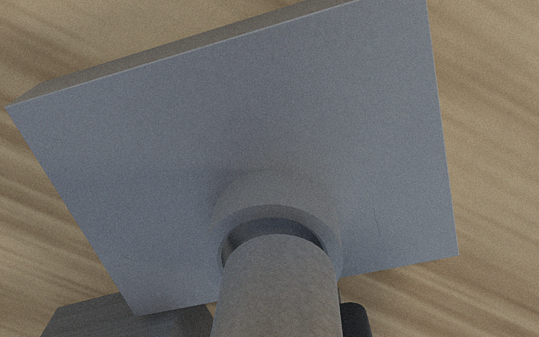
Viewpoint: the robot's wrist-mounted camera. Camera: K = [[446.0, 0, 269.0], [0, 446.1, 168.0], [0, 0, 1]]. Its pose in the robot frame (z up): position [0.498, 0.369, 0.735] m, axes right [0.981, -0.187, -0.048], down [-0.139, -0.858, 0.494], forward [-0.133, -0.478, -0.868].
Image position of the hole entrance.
[272, 262]

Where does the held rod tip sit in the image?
[279, 273]

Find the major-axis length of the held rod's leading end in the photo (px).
94 px

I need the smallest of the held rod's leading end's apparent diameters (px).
71 px

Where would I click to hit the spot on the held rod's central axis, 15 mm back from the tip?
[277, 321]

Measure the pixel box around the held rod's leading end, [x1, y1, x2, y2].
[232, 235, 326, 306]

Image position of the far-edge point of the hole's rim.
[270, 300]

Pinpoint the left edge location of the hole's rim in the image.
[220, 259]

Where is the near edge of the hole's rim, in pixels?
[274, 220]

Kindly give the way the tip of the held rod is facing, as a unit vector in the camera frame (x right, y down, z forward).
[0.05, -0.49, 0.87]

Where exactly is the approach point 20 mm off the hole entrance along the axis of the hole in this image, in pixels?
[268, 323]

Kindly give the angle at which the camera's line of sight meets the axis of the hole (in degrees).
41.6 degrees

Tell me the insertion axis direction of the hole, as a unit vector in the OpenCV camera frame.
[0.05, -0.49, 0.87]

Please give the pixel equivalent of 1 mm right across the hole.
3.8

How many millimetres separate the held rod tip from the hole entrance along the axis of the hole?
6.8 mm

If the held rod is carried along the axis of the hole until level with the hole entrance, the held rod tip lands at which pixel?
[280, 254]

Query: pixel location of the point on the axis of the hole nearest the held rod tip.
[271, 281]

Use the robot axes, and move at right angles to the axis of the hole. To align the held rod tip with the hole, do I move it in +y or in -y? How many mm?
-y, 2.4 mm

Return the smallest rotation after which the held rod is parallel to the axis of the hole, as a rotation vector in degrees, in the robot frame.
[0, 0, 0]

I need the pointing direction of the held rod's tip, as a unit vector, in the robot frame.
[0.00, 0.00, -1.00]

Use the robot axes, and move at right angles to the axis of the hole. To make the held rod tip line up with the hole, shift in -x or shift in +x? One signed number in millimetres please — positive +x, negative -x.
-2.5

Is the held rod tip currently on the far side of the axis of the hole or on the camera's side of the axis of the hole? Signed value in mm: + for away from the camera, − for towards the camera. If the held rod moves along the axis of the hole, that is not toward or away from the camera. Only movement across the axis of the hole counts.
-2.9

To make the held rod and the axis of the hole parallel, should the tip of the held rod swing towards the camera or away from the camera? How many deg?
towards, 0.2 degrees

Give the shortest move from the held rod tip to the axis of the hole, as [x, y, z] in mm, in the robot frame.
[-2.5, -2.4, 0.0]
